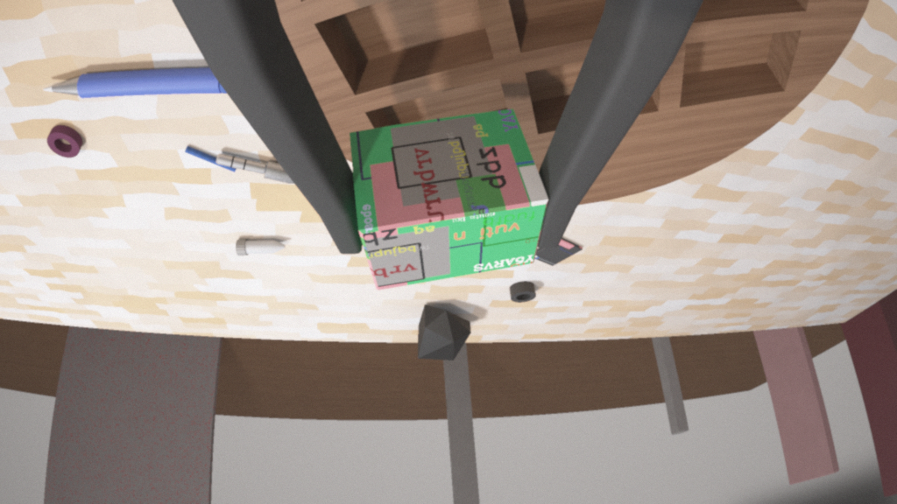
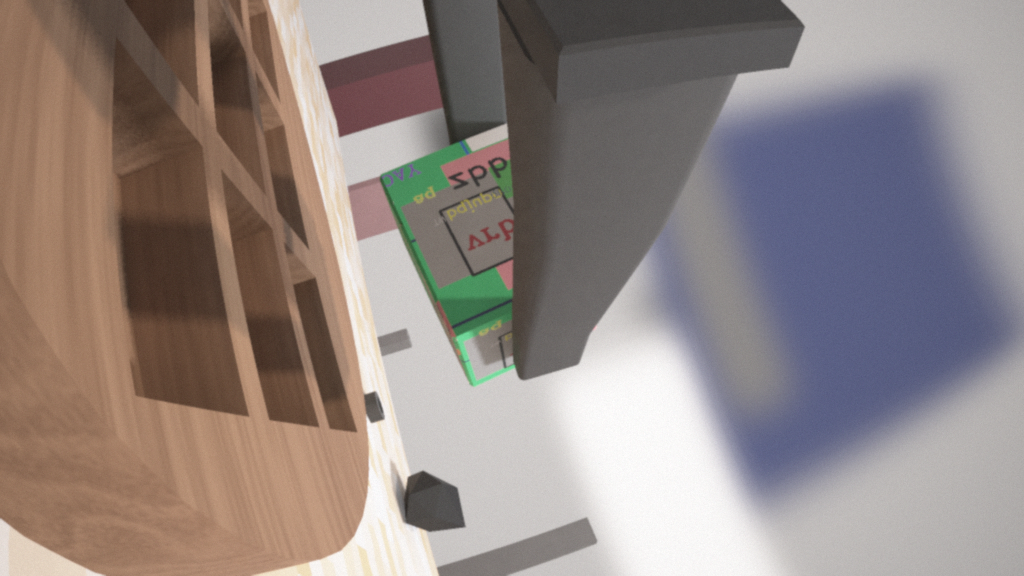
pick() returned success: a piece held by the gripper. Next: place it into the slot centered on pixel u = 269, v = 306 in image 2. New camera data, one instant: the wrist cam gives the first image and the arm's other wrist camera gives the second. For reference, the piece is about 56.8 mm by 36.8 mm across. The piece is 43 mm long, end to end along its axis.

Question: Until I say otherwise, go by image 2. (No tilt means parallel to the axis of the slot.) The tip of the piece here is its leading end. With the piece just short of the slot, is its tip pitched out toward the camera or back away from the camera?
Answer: Out toward the camera
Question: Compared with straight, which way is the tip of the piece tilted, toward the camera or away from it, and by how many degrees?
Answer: Toward the camera, 2°
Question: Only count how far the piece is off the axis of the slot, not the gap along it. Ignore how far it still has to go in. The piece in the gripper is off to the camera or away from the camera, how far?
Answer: Away from the camera, 24.4 mm.
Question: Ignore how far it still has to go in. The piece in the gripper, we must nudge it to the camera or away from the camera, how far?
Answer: To the camera, 24.4 mm.
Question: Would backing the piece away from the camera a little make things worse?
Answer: Yes
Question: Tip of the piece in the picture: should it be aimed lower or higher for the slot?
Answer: higher
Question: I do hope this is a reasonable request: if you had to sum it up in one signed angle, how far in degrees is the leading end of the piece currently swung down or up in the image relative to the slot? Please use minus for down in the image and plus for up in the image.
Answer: -7°
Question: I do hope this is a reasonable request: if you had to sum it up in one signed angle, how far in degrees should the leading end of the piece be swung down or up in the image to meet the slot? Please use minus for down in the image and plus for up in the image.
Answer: +7°
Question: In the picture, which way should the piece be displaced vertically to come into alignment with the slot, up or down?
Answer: Up
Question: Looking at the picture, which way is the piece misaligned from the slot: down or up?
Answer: Down
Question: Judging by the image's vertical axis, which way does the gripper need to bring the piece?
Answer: Up
